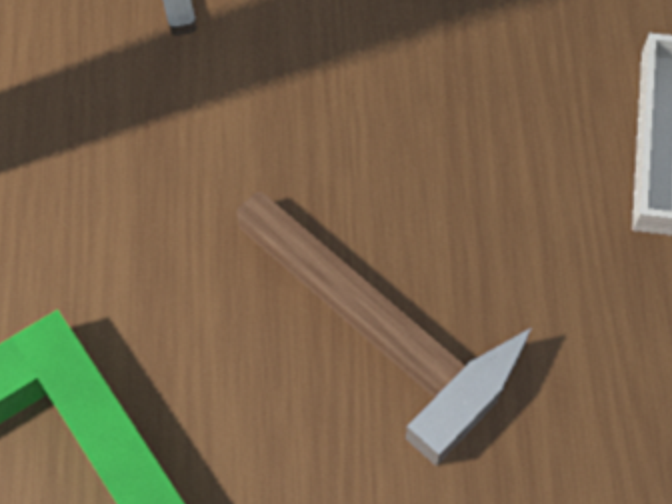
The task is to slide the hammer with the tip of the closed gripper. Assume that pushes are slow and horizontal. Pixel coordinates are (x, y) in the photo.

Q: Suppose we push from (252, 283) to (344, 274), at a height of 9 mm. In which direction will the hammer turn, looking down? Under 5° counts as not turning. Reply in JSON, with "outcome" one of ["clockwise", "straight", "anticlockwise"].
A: {"outcome": "clockwise"}

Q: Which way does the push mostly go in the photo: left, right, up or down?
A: right
